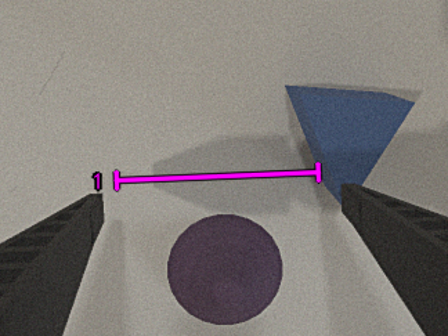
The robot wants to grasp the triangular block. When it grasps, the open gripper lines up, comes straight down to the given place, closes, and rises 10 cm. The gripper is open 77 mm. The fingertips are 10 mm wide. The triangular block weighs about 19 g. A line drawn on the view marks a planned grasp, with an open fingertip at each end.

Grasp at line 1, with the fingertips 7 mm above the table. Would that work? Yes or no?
No
